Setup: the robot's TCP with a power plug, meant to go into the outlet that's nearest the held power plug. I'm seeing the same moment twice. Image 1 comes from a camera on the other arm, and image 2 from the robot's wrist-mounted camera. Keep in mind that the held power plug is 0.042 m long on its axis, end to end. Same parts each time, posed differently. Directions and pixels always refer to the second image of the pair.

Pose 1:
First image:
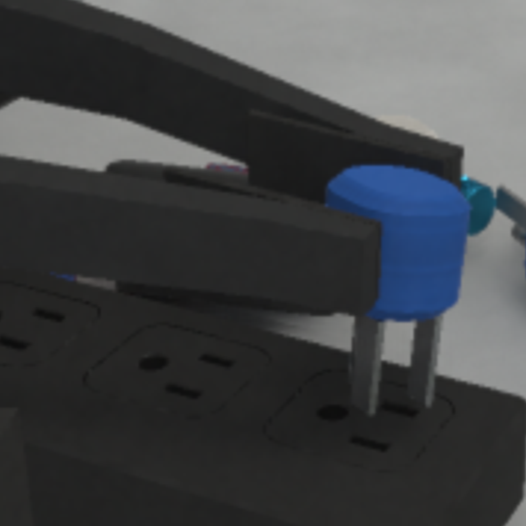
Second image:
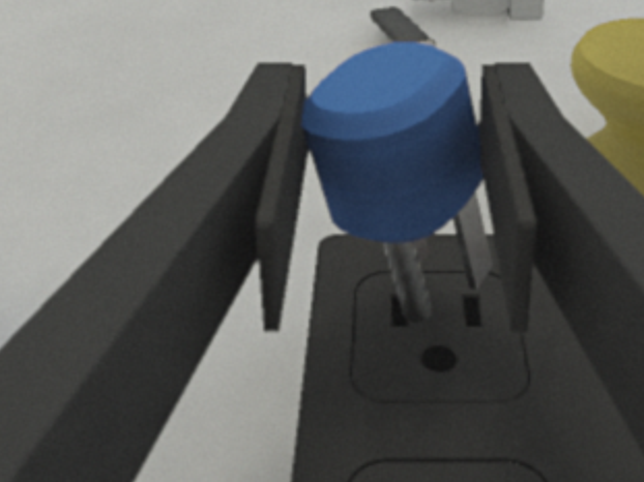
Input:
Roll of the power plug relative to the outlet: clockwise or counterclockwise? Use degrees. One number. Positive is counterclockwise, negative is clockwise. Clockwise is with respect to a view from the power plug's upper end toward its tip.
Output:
-31
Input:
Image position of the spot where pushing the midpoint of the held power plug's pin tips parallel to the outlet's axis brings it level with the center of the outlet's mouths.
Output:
[434, 317]
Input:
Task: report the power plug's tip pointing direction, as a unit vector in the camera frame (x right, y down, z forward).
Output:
[0.22, 0.88, 0.41]

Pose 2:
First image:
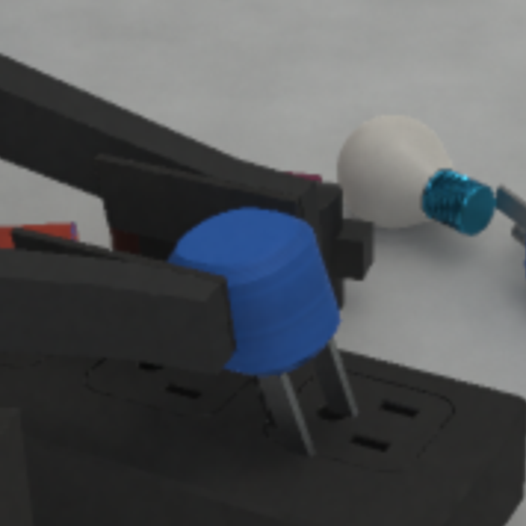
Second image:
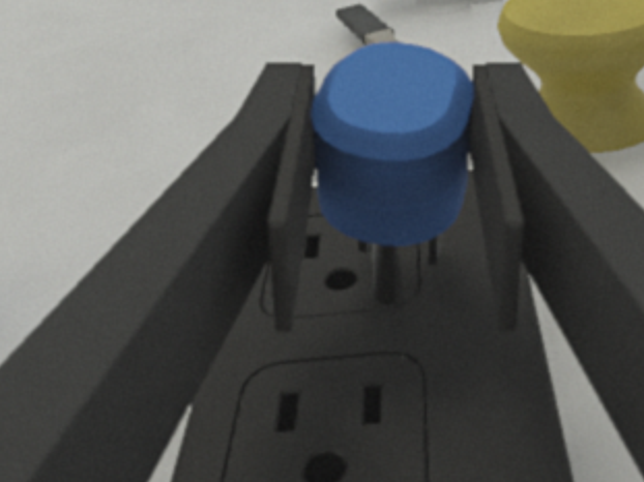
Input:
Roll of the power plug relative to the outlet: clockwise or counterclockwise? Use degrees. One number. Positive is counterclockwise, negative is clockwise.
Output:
-14
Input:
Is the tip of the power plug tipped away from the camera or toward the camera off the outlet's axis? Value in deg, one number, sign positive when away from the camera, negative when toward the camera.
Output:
14
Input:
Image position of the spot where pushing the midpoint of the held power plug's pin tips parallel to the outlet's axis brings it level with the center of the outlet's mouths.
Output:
[395, 276]
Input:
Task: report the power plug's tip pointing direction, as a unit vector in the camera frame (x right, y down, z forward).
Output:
[0.01, 0.80, 0.60]

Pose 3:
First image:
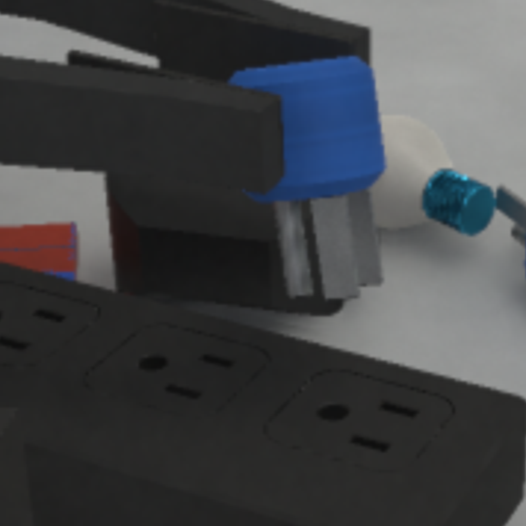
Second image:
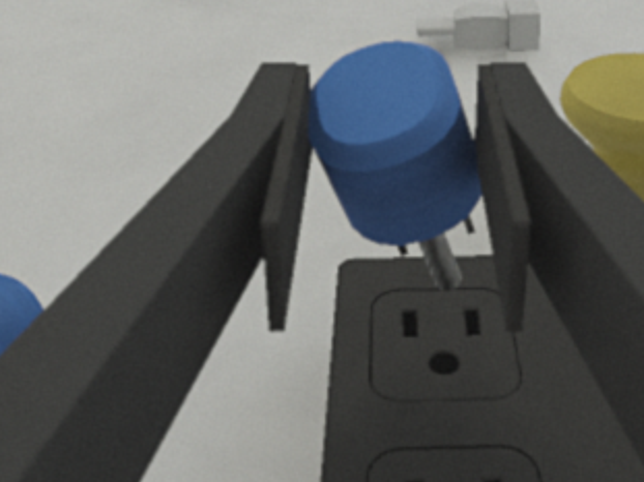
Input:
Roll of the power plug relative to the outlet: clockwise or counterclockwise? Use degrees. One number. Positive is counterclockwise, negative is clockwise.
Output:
8
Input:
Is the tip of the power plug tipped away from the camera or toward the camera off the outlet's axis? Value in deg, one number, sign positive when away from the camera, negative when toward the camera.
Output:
17
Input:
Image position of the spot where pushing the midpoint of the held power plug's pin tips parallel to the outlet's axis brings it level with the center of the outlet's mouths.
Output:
[442, 363]
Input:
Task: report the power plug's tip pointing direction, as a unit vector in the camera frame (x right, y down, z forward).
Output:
[0.27, 0.73, 0.63]

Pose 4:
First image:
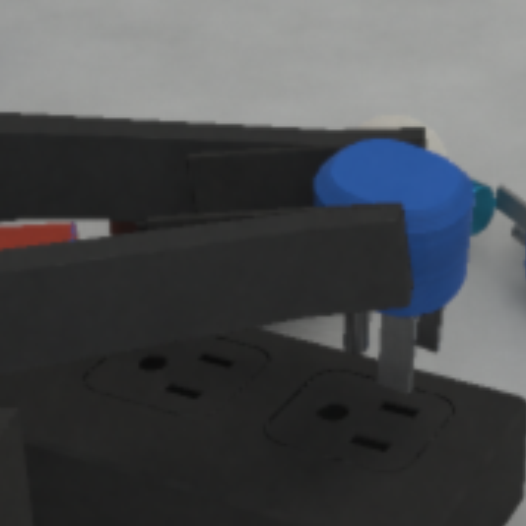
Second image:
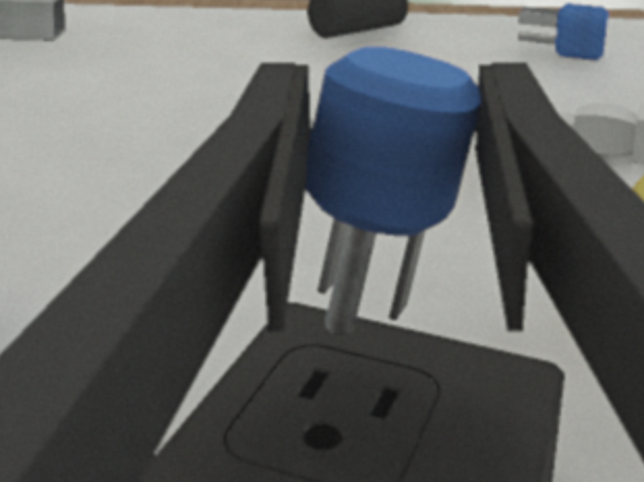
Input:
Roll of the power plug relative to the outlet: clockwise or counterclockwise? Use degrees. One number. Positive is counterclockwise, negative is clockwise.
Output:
1
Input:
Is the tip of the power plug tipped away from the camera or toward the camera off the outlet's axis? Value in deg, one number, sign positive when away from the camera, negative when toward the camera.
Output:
-4
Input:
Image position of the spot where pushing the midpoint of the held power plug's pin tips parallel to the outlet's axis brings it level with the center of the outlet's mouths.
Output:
[348, 392]
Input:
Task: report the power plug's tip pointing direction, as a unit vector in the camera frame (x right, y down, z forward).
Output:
[-0.22, 0.95, 0.21]

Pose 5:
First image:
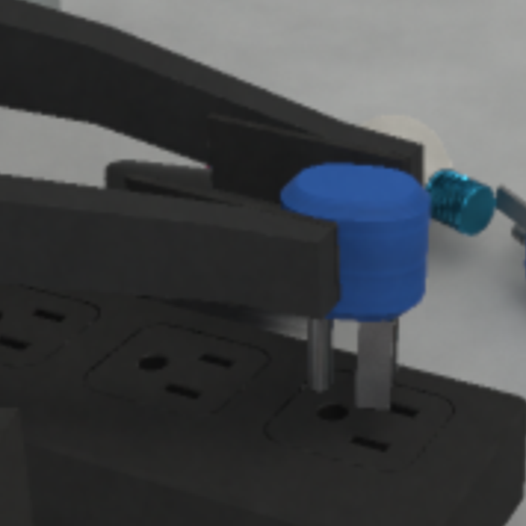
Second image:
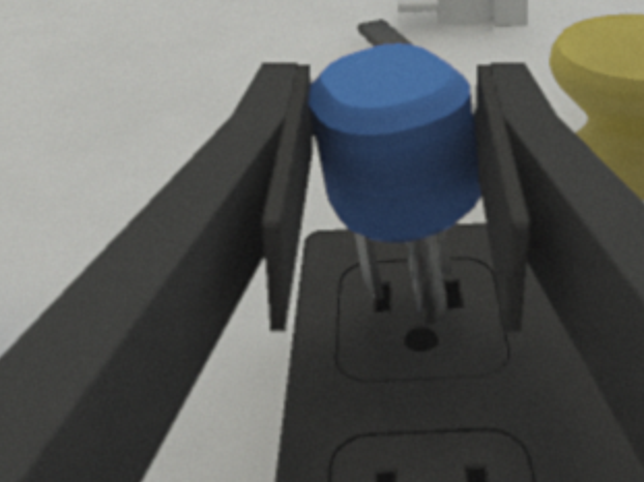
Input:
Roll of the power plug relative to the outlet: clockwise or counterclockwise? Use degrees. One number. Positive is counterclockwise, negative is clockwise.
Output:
20
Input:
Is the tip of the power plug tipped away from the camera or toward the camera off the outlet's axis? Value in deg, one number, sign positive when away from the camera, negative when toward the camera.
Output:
0
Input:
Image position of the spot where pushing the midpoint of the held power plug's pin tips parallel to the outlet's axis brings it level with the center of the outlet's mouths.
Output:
[419, 322]
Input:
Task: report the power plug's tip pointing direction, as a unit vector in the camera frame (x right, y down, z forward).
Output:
[0.14, 0.90, 0.40]

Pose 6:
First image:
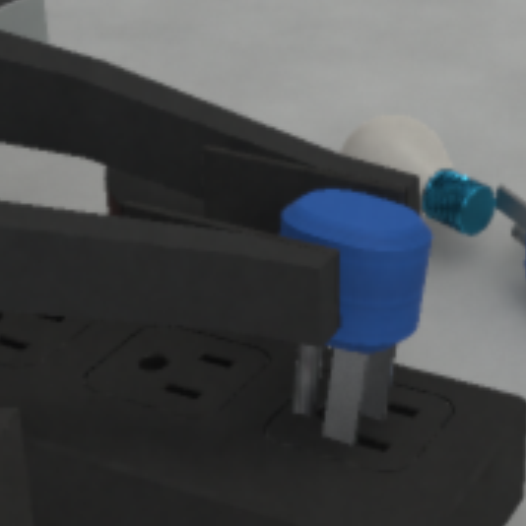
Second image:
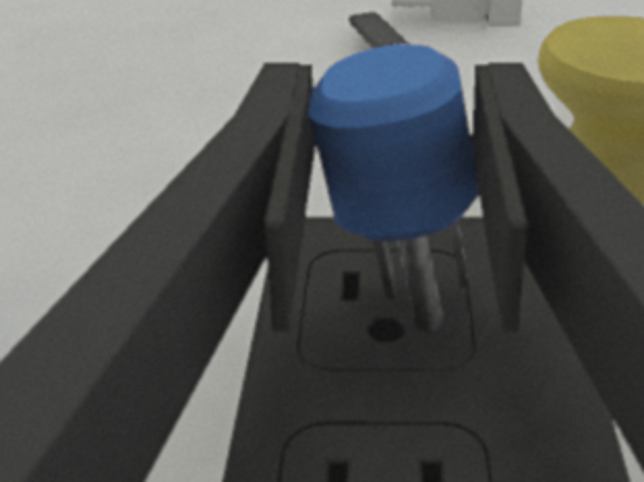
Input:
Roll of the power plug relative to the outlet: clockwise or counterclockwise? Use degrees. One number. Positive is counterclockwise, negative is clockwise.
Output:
0
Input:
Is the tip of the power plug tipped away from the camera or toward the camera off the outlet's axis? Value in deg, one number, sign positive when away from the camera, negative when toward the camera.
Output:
-3
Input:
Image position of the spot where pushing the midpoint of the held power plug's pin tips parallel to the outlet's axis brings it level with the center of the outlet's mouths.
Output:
[428, 316]
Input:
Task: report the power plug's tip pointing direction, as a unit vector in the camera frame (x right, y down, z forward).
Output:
[0.19, 0.92, 0.34]
